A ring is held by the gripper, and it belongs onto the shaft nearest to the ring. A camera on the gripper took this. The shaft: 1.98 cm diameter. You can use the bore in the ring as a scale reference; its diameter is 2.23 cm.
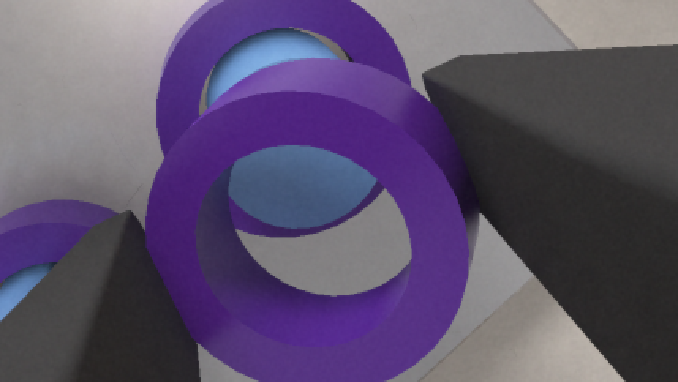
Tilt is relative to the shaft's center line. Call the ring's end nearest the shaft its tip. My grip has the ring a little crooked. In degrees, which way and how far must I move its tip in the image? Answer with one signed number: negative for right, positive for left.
18.1°

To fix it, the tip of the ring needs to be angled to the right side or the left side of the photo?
It needs to be angled to the left side.

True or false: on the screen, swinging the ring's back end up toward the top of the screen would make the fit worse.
False

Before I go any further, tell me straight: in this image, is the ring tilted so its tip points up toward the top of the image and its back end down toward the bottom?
Yes

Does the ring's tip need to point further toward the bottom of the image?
Yes

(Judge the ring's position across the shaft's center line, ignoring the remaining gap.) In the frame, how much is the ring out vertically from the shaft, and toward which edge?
5.5 mm, toward the bottom edge

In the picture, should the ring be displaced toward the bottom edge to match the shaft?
No

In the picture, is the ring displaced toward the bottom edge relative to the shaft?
Yes

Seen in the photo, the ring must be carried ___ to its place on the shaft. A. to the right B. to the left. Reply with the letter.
B

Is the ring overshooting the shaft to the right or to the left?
right

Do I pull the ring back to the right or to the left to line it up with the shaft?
left
